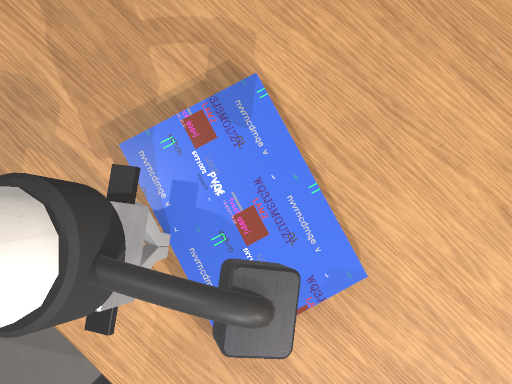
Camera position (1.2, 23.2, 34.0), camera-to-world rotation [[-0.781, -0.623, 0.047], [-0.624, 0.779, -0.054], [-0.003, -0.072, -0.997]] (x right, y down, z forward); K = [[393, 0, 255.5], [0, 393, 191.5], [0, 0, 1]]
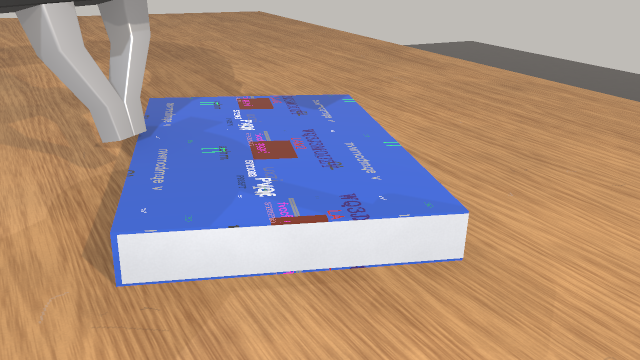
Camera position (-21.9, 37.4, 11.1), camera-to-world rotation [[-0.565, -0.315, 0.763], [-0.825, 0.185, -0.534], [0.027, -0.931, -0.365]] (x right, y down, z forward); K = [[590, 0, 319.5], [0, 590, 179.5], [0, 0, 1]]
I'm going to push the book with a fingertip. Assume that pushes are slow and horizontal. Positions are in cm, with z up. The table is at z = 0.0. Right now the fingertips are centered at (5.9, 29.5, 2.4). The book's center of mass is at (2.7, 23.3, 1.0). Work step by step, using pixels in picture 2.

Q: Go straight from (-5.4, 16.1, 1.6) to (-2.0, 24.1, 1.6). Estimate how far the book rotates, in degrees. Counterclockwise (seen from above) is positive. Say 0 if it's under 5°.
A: Center of mass: (269, 159)
Path: (490, 173) to (306, 182)
Looking along the push, its line passes 4.6 cm left of the center of mass.
Pushing on the left turns it clockwise.
Answer: -25
